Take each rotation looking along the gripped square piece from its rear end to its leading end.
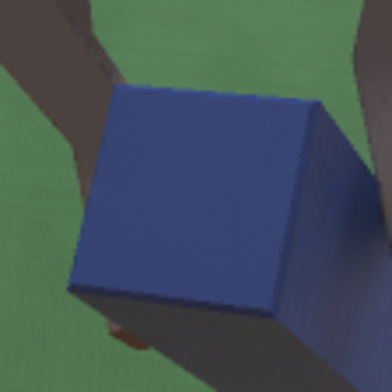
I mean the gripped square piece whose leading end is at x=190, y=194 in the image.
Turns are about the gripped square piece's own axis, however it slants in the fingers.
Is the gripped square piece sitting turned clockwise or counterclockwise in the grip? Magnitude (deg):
Counterclockwise, 21°

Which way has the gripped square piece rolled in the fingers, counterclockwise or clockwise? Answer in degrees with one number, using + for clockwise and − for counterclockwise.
-21
